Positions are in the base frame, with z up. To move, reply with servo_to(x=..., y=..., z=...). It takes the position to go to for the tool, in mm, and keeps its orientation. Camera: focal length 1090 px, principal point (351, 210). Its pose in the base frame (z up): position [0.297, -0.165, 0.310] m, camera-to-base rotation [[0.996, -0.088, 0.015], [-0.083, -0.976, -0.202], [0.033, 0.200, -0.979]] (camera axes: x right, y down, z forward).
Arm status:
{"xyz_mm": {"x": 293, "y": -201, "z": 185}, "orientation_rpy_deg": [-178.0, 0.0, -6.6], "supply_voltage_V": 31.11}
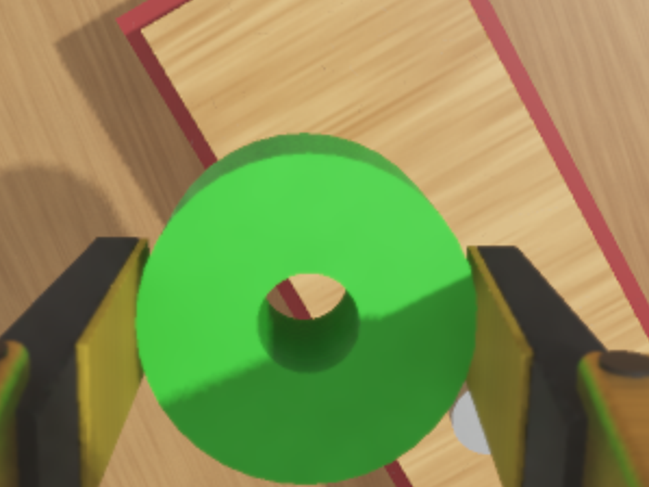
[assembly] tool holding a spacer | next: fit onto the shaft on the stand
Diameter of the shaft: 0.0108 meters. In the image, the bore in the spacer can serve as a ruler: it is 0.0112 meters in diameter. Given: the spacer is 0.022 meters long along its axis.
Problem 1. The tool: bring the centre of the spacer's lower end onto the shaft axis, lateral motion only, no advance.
servo_to(x=317, y=-228, z=185)
